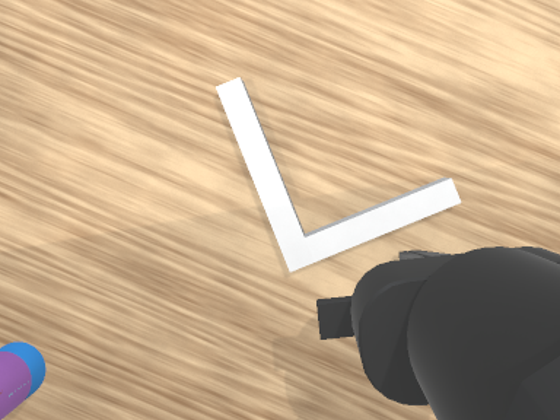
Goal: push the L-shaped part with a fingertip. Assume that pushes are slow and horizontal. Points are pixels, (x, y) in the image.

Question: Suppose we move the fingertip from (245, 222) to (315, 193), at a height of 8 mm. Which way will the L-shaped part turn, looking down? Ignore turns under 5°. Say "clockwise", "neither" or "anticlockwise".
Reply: neither
